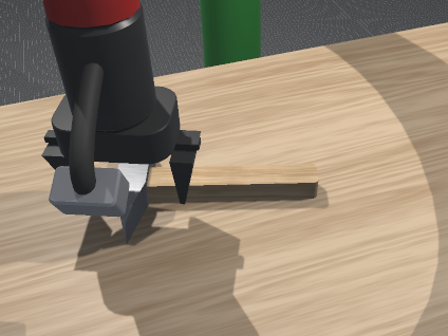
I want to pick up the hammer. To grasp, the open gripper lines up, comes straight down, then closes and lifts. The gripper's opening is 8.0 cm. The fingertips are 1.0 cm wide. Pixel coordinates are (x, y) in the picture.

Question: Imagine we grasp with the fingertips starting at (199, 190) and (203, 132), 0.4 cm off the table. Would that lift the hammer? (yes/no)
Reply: no
